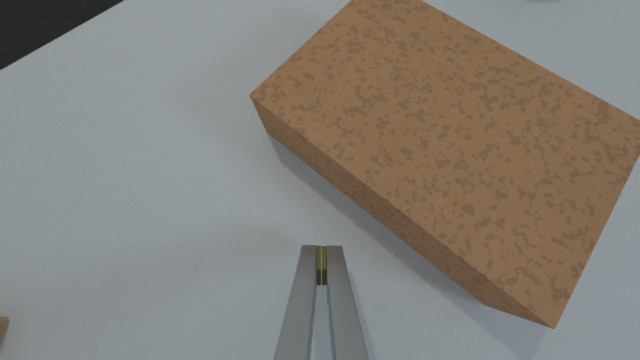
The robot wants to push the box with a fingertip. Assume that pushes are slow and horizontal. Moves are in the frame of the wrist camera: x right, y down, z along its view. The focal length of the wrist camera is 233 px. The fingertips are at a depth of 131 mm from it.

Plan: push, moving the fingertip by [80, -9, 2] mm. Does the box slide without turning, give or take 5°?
No.

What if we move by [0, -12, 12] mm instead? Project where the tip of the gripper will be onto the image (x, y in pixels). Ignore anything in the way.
[321, 227]
